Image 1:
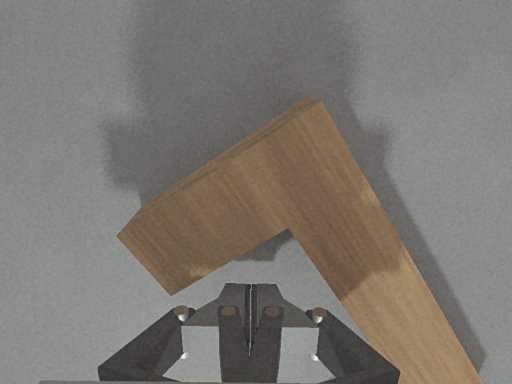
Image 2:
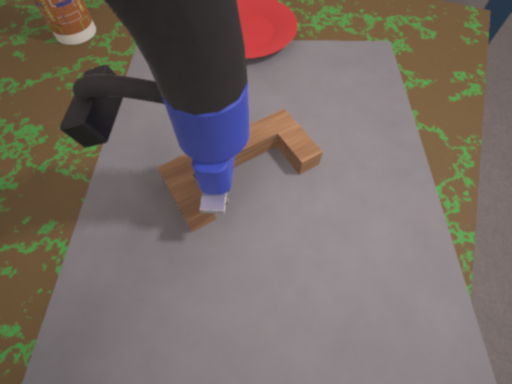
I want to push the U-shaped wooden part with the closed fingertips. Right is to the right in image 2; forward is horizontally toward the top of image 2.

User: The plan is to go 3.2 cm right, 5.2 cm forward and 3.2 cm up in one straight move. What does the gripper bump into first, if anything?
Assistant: Nothing
